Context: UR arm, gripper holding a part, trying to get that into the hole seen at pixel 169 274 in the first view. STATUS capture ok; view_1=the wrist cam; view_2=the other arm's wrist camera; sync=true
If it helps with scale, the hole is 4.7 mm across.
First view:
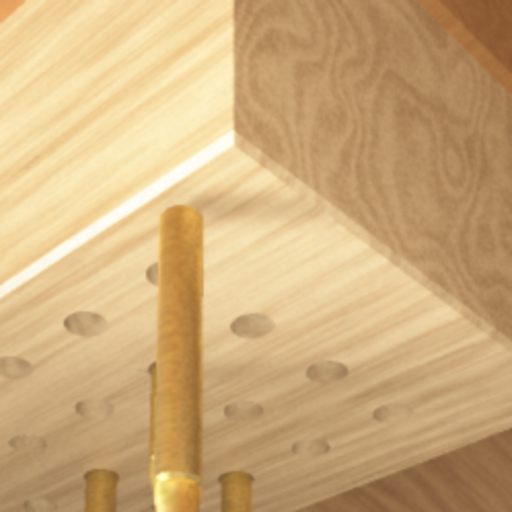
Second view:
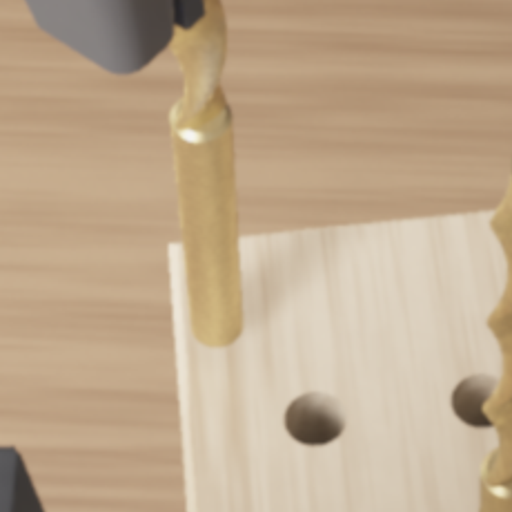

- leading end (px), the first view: (181, 215)
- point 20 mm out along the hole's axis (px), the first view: (165, 454)
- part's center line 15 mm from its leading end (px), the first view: (179, 361)
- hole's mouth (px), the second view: (315, 418)
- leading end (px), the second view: (217, 327)
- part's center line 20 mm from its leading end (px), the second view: (205, 172)
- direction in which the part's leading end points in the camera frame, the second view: [-0.02, 0.51, 0.86]
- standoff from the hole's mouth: 1.1 mm
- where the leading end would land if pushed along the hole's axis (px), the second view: (218, 335)
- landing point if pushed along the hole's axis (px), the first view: (181, 205)
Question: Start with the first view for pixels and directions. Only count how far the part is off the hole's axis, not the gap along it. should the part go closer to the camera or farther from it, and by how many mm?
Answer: farther from the camera, 10.3 mm
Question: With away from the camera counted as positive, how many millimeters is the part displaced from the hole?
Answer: -10.3 mm
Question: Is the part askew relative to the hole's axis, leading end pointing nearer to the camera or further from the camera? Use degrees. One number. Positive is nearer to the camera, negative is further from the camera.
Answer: 3
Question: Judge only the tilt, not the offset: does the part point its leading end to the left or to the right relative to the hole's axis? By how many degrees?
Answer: 0°
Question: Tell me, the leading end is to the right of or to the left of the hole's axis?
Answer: right
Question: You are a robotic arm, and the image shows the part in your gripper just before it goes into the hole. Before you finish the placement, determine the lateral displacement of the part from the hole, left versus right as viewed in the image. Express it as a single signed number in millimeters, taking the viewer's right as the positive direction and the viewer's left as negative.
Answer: +1.0 mm
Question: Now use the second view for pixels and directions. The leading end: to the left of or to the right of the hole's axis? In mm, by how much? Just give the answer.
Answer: 6.3 mm left
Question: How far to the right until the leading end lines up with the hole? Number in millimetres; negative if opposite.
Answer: 6.3
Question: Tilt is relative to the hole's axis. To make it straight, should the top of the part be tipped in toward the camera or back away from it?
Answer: It should be tipped 2 degrees back away from the camera.
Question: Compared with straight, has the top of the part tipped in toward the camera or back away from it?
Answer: It has tipped 2 degrees in toward the camera.
